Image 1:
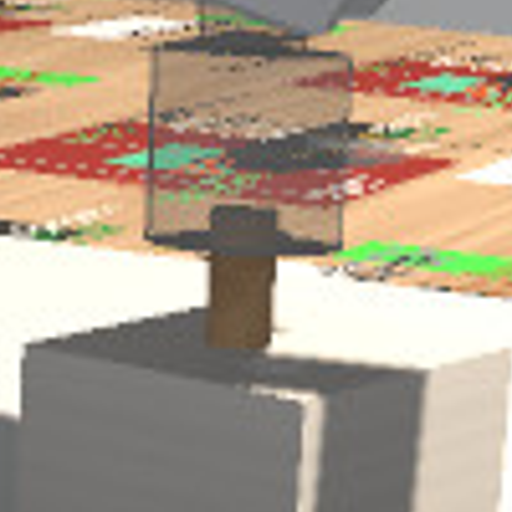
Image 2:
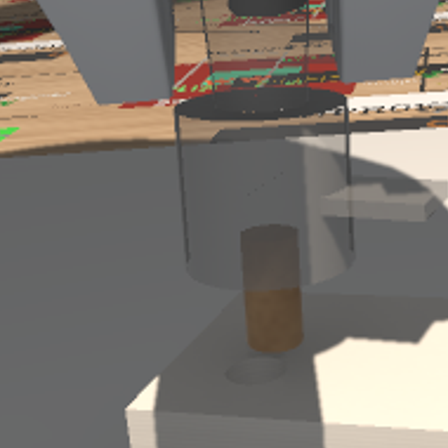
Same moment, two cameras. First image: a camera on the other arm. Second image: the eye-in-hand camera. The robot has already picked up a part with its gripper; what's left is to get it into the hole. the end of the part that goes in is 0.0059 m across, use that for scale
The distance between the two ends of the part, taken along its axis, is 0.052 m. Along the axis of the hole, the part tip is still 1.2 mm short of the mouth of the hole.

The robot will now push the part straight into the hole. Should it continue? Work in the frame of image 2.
No. Tilt the part's back end 3° left, pivoting on its tip. Shift the part 2 mm left and 4 mm toward the camera. Then push it straight in.

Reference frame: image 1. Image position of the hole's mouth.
(276, 366)

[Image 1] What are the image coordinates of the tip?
(238, 344)

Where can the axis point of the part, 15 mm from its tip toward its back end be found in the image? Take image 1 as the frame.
(246, 172)

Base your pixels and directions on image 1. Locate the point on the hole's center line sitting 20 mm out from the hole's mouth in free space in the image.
(290, 136)

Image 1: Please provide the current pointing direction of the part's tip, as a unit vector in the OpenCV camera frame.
[-0.06, 0.96, 0.28]

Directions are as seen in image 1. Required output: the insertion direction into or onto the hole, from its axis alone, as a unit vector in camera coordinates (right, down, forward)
[-0.07, 0.94, 0.33]

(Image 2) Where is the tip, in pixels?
(275, 341)

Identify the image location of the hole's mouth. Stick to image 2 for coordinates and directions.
(256, 370)

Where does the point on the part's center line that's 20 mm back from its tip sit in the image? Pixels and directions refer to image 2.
(264, 155)

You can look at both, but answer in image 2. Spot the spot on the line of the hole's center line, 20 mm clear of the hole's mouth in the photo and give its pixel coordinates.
(235, 181)

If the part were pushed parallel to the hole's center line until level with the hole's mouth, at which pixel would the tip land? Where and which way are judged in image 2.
(276, 352)

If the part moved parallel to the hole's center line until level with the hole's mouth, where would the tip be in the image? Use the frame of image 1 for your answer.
(237, 357)
